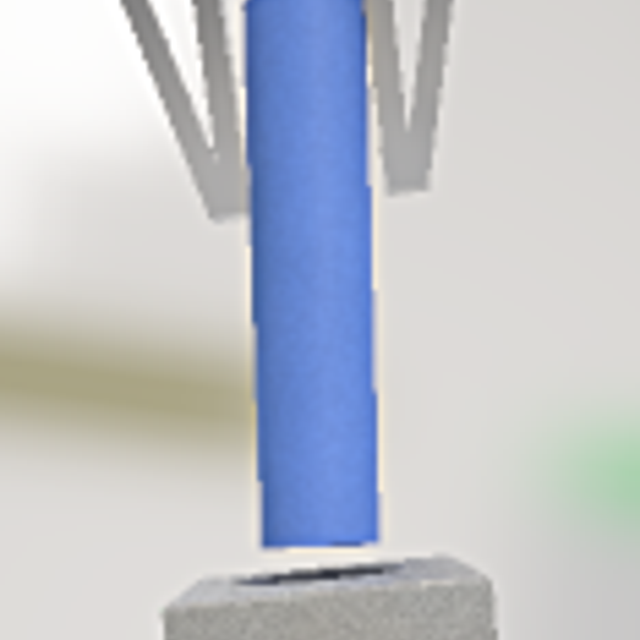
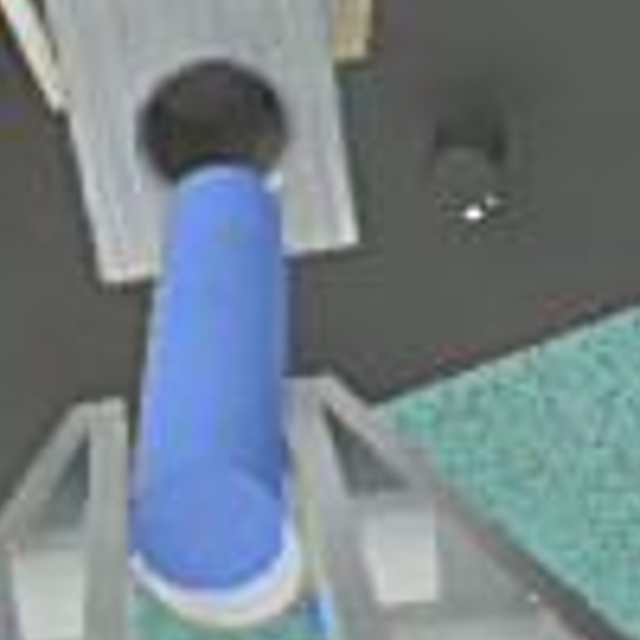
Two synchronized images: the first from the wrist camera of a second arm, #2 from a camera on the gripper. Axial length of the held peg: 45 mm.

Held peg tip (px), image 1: (320, 546)
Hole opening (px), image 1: (316, 575)
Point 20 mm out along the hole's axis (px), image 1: (293, 329)
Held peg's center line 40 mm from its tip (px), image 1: (305, 72)
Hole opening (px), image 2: (215, 137)
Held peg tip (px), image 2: (223, 220)
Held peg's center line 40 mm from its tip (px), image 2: (208, 482)
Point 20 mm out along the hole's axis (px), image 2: (221, 228)
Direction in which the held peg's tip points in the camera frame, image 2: [0.09, -0.50, 0.86]
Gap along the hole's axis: 2 mm
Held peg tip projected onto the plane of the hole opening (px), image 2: (222, 211)
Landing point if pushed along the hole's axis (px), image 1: (322, 570)

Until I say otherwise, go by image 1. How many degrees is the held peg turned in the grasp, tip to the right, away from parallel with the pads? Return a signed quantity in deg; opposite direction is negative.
-5.7

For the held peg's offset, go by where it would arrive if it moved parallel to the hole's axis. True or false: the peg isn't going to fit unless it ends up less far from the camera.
True

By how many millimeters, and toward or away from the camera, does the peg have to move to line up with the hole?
7 mm toward the camera.

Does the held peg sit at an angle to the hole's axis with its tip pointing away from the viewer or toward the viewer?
Toward

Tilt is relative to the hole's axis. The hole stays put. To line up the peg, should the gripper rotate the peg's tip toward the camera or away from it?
Rotate the tip 2.9° away from the camera.

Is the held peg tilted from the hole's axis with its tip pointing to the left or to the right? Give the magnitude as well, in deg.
Left, 3.5°

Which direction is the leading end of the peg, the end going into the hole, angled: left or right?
left
